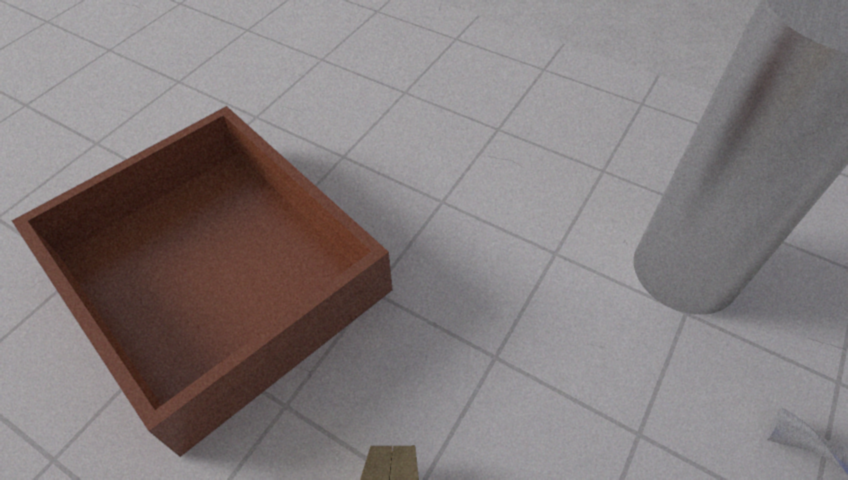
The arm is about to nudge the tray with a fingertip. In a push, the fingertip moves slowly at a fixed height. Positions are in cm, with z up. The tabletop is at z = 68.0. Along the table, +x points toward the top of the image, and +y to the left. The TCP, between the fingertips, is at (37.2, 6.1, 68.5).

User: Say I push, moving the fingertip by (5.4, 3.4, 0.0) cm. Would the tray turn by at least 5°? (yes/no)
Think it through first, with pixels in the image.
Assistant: The push goes from (393, 464) to (300, 302).
In the image, it goes mostly up.
The center of mass is at (210, 262). Projected to the push's height, it's at (212, 266).
The push's line passes right of the center of mass.
Pushing up, right of the center of mass, turns it counterclockwise.
Answer: yes

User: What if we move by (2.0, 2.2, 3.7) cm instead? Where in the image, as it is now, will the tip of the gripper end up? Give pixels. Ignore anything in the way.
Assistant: (302, 344)

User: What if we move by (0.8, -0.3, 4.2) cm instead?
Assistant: (397, 379)

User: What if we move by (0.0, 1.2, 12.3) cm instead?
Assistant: (232, 168)
